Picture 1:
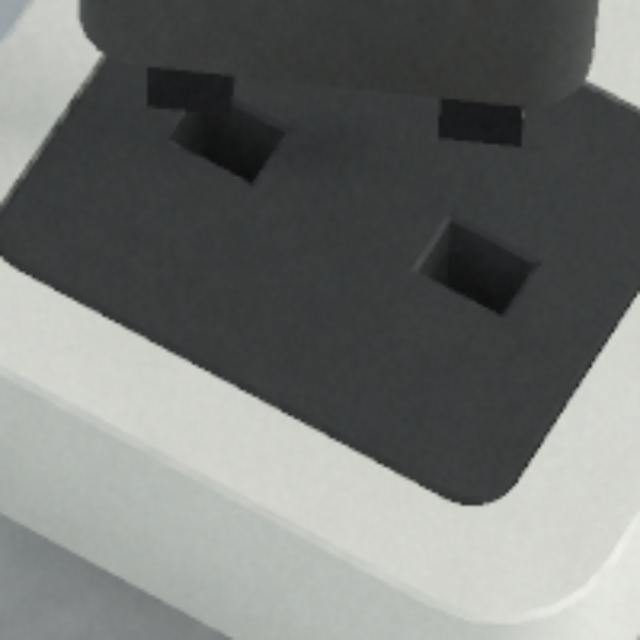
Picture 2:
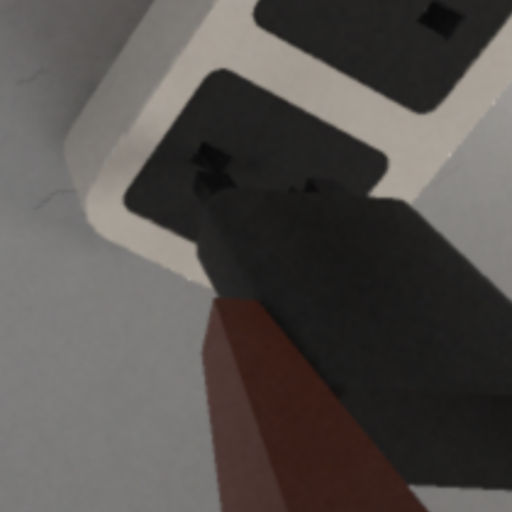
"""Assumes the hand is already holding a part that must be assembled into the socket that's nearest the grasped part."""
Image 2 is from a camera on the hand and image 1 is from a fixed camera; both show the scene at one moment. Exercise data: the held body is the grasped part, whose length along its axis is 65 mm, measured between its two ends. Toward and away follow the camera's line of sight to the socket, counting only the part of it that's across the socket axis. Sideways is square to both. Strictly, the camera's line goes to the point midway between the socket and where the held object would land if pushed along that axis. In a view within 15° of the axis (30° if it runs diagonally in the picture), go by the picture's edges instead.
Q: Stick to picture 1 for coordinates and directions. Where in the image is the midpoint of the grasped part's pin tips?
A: [336, 107]
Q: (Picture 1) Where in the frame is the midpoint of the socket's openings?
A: [351, 199]
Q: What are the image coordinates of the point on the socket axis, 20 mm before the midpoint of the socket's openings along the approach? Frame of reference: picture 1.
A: [356, 72]
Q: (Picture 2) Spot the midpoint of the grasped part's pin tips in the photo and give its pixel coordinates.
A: [264, 183]
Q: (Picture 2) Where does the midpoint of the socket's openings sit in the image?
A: [255, 182]
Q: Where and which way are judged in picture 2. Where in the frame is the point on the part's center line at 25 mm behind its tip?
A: [321, 256]
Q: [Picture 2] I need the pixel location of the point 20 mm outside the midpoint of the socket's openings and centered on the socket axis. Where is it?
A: [295, 236]
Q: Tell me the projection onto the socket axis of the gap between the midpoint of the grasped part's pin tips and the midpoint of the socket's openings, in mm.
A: 7.3 mm
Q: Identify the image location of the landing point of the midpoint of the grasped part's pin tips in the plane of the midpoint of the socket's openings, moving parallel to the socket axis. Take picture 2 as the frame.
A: [251, 165]
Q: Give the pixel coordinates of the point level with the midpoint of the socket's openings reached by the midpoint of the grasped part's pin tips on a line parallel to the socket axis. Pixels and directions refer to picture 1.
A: [335, 152]
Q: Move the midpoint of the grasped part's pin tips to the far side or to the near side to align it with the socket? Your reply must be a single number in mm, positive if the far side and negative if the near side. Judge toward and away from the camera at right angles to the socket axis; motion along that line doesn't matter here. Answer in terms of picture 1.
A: -4.0
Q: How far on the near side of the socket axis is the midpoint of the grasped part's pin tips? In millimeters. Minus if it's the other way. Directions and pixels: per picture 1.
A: -4.0
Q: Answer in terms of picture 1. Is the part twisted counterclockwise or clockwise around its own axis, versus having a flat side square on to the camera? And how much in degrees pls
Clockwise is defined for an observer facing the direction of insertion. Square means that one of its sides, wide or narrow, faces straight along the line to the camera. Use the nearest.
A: Clockwise, 4°
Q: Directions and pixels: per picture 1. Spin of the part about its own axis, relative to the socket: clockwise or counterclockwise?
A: Counterclockwise
